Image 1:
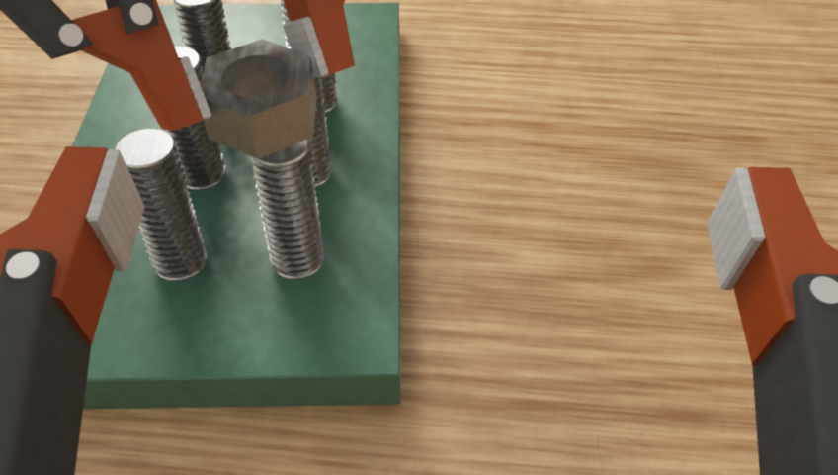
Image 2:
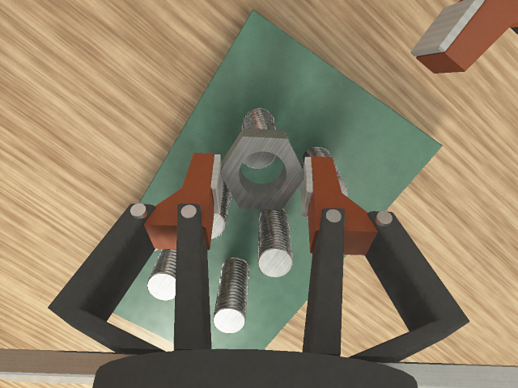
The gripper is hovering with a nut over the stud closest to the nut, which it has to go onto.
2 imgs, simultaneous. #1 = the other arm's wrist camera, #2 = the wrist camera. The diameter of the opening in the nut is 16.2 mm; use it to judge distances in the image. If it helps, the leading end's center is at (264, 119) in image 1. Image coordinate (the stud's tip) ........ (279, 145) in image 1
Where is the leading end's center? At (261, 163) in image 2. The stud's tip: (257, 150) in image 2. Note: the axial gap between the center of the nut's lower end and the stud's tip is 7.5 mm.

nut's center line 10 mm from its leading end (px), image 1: (257, 87)
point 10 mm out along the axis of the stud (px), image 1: (274, 113)
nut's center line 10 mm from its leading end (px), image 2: (262, 171)
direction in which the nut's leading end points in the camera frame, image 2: [-0.02, -0.36, 0.93]
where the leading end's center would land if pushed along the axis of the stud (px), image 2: (261, 156)
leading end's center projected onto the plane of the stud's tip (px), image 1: (268, 142)
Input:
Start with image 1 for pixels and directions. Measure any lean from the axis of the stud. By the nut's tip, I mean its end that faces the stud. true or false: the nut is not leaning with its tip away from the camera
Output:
false
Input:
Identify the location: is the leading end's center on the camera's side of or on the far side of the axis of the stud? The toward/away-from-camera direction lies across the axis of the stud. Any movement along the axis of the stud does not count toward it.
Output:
far side
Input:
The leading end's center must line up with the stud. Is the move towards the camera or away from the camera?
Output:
towards
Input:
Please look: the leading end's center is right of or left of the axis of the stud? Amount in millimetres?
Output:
left, 2.7 mm
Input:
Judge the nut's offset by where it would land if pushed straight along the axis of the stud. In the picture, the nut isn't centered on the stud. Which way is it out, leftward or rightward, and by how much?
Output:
Leftward, 2.7 mm
